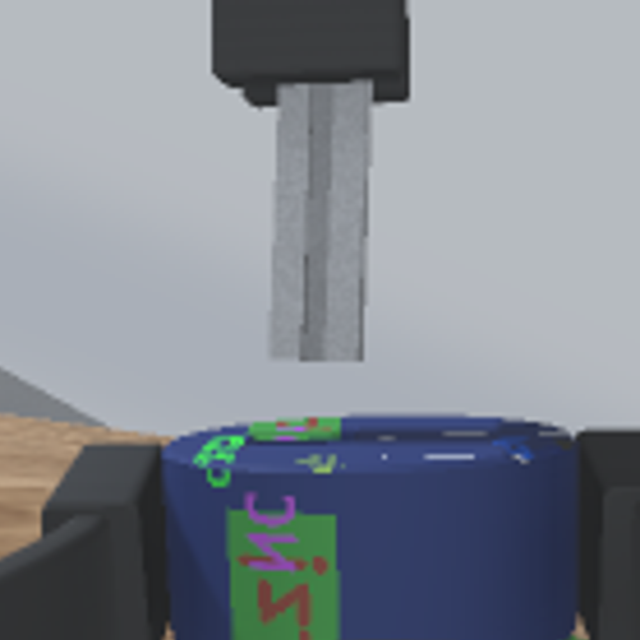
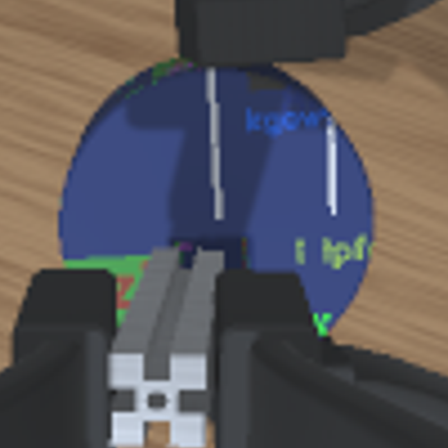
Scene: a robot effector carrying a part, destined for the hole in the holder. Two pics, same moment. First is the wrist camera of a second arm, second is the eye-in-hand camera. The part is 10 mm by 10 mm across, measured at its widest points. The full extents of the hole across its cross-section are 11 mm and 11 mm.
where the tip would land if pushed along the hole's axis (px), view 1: (319,433)
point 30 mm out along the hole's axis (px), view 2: (220,342)
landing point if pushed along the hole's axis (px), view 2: (187,268)
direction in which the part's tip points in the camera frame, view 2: [0.08, -0.25, 0.96]
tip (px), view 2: (188,284)
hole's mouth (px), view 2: (212,277)
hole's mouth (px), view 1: (303,437)
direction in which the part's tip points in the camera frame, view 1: [-0.03, 1.00, 0.09]
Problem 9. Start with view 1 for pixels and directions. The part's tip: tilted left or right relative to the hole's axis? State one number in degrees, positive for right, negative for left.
-4
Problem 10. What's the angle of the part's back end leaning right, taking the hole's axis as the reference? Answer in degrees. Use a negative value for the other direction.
4
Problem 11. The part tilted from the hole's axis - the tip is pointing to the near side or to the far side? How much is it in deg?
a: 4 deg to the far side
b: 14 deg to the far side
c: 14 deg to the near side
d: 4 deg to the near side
d
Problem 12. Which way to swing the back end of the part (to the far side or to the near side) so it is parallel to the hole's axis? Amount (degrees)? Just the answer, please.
near side, 4 deg
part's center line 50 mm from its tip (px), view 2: (159,390)
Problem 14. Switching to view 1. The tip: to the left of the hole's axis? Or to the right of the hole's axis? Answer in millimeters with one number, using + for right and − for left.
1.8
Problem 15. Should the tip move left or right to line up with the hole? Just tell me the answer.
left
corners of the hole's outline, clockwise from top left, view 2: (173,243), (248,239), (251,310), (177,314)
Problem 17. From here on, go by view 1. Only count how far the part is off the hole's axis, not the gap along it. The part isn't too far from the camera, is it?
Yes, it is.
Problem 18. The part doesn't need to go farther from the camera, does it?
No, it doesn't.
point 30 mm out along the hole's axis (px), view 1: (296,171)
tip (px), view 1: (317,360)
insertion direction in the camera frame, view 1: [0.03, 0.99, 0.16]
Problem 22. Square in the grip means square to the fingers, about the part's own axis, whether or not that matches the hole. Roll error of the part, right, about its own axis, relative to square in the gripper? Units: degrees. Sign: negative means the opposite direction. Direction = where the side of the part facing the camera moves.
0
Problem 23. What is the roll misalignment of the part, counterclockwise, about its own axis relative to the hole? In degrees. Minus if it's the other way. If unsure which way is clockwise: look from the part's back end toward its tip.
-3
